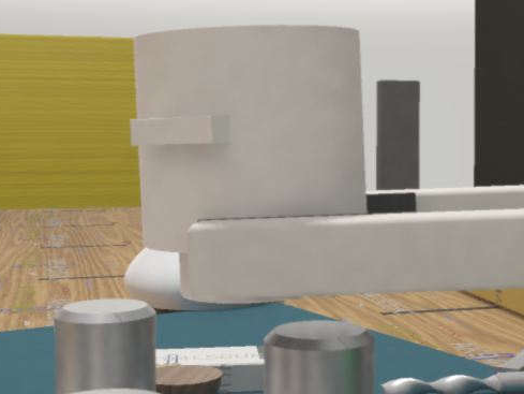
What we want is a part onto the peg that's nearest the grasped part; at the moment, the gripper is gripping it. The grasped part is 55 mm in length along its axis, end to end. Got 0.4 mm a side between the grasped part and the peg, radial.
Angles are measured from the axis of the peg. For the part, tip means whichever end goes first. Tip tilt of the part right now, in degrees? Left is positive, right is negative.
-3°
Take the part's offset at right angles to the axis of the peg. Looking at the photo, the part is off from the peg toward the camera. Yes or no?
No
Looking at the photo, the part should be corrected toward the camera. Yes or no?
Yes
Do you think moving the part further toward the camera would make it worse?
No
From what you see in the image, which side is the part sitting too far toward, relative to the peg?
The left
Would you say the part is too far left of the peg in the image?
Yes
